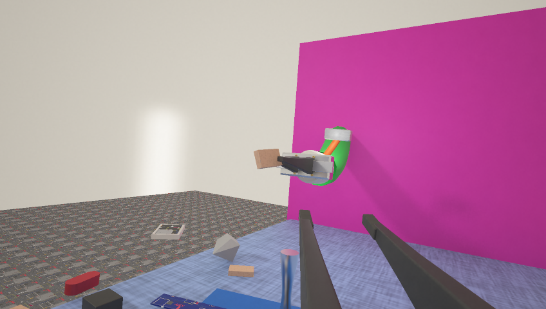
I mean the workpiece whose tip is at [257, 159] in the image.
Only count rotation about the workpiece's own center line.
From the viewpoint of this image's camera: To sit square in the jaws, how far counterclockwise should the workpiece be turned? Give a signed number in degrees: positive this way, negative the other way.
-19
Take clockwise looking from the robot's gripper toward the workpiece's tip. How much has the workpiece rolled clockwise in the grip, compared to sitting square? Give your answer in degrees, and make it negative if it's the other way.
19
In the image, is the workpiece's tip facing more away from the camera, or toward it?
toward
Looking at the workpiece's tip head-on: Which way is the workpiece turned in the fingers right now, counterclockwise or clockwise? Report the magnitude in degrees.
19° counterclockwise
